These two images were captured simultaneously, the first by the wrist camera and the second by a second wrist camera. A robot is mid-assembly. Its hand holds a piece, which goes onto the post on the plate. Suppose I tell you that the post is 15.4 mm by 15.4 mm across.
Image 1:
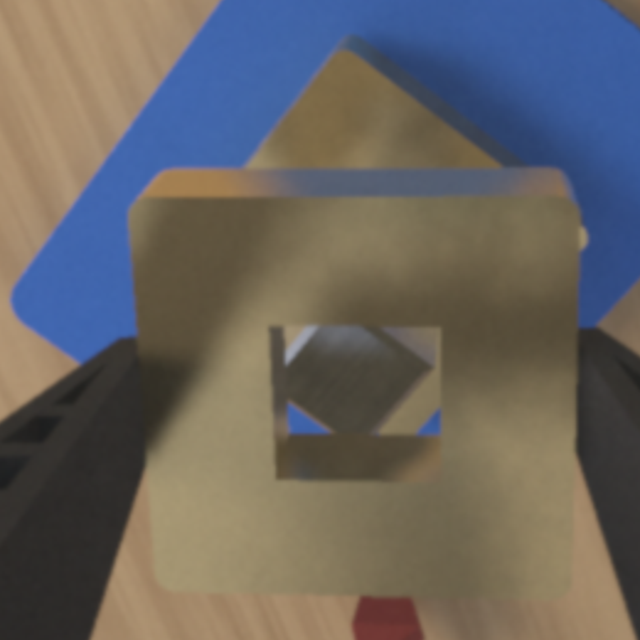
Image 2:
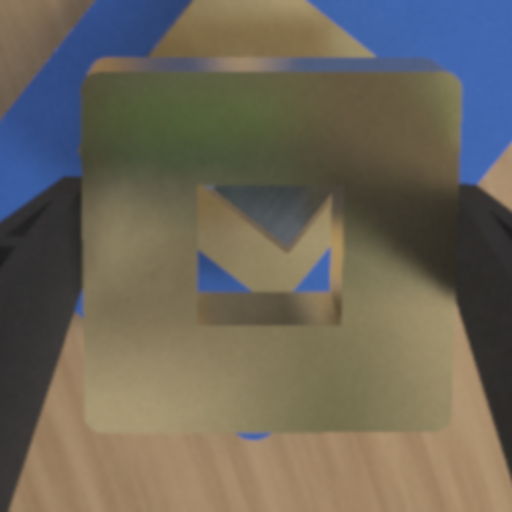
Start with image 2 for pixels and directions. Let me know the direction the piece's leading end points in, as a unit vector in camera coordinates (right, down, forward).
[-0.01, -0.13, 0.99]
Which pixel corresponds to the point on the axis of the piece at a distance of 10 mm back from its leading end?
[269, 252]
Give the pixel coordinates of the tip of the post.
[280, 181]
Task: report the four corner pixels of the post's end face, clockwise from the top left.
[273, 114], [347, 173], [287, 247], [213, 189]
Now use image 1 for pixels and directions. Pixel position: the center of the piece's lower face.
[363, 362]
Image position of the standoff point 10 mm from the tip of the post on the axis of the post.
[336, 419]
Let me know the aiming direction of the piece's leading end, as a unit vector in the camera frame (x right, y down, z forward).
[0.07, -0.27, 0.96]
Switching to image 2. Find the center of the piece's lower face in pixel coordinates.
[263, 227]
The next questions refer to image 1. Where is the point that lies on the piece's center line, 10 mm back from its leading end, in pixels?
[357, 400]
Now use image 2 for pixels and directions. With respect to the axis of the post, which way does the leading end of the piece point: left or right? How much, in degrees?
right, 1°
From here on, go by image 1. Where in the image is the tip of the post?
[345, 378]
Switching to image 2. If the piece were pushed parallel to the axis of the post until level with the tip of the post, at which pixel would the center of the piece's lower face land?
[260, 216]
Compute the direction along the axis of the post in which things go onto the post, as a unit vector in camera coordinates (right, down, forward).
[-0.03, -0.08, 1.00]
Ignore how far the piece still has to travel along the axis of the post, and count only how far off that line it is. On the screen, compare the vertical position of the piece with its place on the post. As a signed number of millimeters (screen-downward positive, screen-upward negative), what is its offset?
+5.1 mm
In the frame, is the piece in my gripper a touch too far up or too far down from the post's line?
down
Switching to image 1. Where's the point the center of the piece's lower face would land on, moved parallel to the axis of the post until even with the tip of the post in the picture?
[367, 341]
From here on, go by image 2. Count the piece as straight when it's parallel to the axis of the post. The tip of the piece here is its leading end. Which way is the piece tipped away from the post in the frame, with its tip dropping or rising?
rising
